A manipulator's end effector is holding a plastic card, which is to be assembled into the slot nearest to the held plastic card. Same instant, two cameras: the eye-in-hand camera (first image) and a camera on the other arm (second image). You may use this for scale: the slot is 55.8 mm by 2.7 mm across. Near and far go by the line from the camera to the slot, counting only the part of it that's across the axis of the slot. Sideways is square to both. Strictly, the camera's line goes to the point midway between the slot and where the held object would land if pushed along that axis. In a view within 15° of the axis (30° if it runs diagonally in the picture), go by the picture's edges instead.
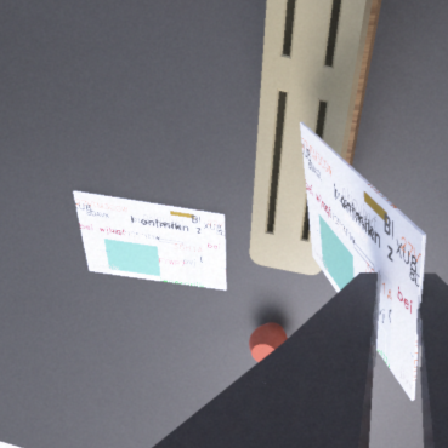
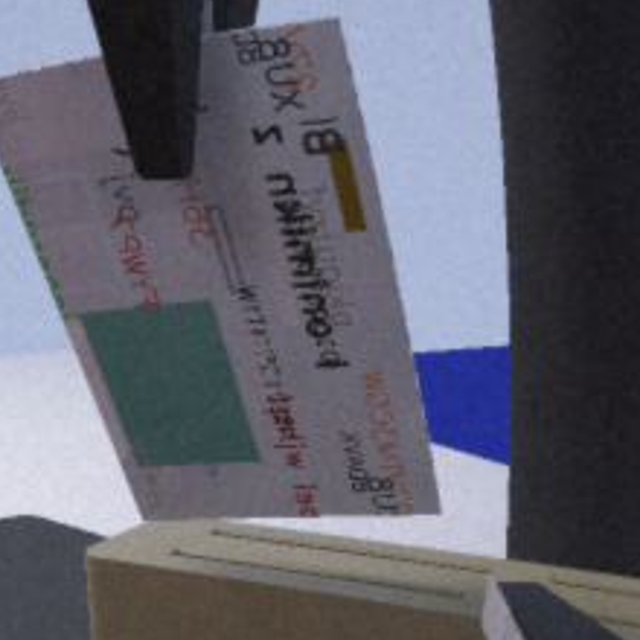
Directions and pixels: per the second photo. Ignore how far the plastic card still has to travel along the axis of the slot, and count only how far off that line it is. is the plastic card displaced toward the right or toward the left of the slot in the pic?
toward the left
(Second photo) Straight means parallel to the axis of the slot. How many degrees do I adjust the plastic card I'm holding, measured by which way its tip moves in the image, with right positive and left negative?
-11.5°
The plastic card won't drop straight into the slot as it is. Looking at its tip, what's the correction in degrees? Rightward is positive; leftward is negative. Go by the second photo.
-11.5°
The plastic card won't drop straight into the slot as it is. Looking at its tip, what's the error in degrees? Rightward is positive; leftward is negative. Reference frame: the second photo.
+11.5°
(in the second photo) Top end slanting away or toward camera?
toward
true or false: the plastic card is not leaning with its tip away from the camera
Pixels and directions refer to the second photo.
false
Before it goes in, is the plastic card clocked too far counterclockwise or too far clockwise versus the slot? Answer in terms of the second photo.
counterclockwise
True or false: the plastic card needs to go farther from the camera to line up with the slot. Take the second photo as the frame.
False
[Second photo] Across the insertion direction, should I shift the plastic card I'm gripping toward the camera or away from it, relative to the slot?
I should shift it toward the camera.
